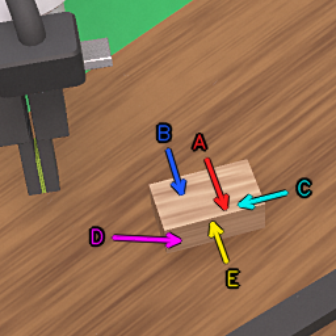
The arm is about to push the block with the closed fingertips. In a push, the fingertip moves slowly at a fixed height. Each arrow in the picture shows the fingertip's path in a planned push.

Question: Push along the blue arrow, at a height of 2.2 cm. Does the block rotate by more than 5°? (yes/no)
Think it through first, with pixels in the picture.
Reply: The push goes from (168, 150) to (181, 192).
In the picture, it goes mostly down.
The center of mass is at (207, 206). Projected to the push's height, it's at (206, 198).
The push's line passes left of the center of mass.
Pushing down, left of the center of mass, turns it counterclockwise.
Answer: yes
